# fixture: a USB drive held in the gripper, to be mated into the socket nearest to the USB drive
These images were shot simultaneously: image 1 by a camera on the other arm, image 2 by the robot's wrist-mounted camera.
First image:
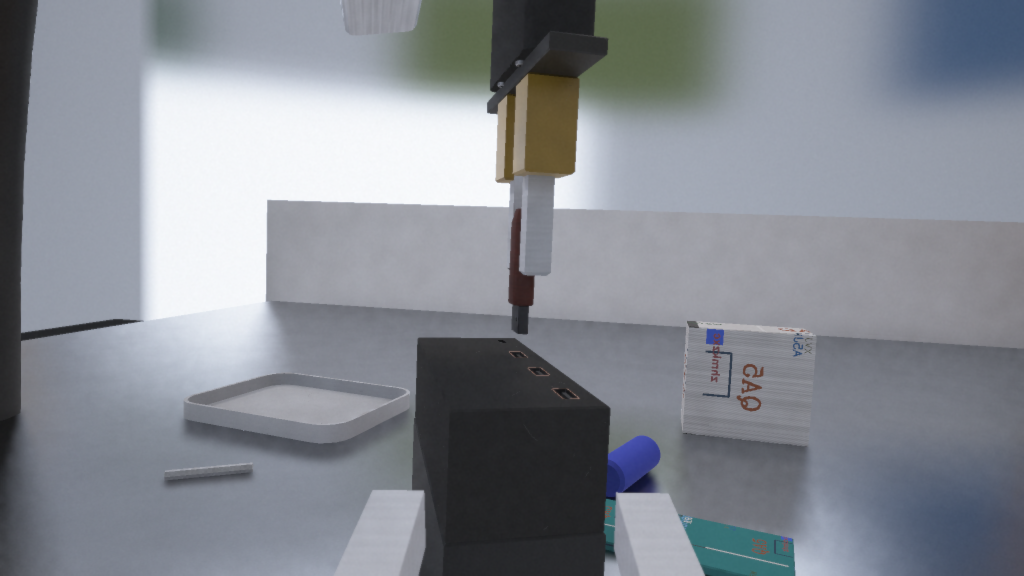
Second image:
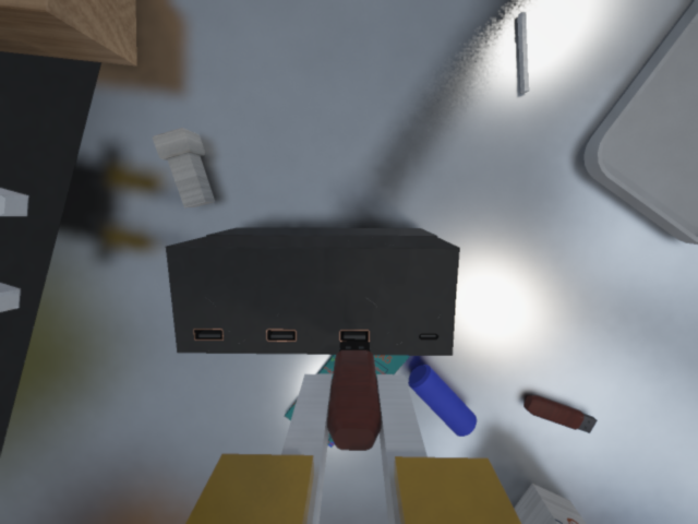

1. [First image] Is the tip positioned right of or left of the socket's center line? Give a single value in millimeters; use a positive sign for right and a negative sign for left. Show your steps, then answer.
Tip at (519, 332), socket at (518, 354)
Gap along the axis ≈ 9.8 mm
Pushed straight in, it lands at (518, 354)
Its miss has a component of 0.4 px right
Scale that way ≈ 2.34 px/mm
Offset = 0.4 / 2.34 = 0.2 mm
=> 0.2
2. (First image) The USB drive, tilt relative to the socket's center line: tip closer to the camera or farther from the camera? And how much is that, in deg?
0 degrees
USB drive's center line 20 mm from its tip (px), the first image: (521, 285)
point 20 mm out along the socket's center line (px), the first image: (520, 308)
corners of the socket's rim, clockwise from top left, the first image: (509, 351), (520, 351), (527, 357), (515, 357)
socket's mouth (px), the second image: (354, 336)
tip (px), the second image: (354, 346)
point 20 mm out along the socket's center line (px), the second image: (354, 358)
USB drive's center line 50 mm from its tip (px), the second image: (354, 433)
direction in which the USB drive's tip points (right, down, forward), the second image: [0.02, -0.19, 0.98]
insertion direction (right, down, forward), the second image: [0.02, -0.19, 0.98]
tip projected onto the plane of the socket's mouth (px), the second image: (354, 336)
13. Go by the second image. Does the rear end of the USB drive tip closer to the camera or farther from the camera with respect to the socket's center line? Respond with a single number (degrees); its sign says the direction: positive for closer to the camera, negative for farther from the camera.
0
